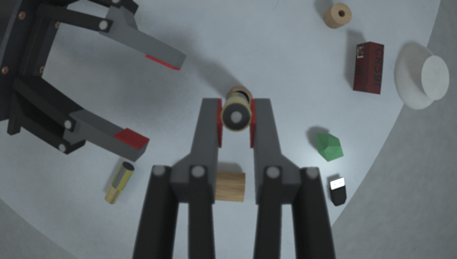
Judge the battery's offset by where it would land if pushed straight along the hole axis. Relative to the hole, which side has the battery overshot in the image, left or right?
Left
